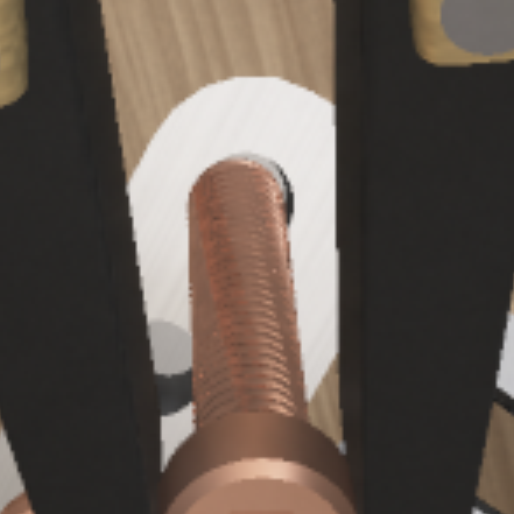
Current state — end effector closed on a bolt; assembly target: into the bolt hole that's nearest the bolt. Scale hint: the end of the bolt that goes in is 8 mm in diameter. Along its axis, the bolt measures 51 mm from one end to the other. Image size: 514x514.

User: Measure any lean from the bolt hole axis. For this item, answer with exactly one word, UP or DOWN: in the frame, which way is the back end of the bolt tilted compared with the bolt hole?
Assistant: DOWN

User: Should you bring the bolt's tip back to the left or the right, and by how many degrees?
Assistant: The right, 1.7°

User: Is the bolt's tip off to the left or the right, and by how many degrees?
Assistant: The left, 1.7°

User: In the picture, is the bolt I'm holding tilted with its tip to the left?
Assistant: Yes

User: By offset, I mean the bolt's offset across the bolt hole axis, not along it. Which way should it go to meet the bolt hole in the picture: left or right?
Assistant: Right
